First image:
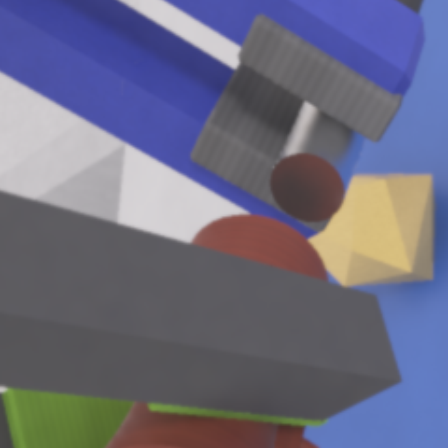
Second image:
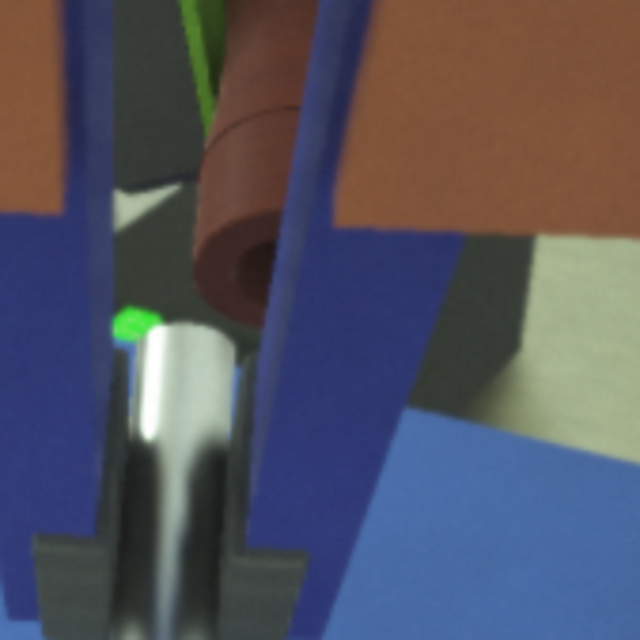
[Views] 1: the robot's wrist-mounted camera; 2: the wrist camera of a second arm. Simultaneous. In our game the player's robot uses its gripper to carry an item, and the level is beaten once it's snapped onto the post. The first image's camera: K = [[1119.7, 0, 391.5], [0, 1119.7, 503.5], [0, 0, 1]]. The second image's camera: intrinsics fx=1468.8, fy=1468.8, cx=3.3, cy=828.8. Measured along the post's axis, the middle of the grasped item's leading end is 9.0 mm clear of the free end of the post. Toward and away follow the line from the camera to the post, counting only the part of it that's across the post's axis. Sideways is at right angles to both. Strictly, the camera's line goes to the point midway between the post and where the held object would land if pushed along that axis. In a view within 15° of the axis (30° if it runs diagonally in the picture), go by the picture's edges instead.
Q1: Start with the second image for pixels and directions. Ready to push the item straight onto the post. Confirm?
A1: No. Tilt the item's tail end 2° towards the camera, pivoting on its leading end. Move the item 0.0092 m left. Then slide it straight on.
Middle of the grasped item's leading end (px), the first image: (257, 276)
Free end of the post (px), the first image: (307, 188)
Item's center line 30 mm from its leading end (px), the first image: (201, 438)
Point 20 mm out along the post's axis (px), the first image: (270, 276)
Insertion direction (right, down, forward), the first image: [0.16, -0.70, 0.69]
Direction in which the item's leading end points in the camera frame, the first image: [0.12, -0.72, 0.68]
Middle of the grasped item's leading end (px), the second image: (286, 274)
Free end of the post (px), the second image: (185, 353)
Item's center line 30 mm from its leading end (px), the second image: (302, 32)
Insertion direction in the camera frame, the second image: [-0.10, 0.96, -0.25]
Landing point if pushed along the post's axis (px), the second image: (280, 355)
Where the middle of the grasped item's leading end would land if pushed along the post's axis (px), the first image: (273, 238)
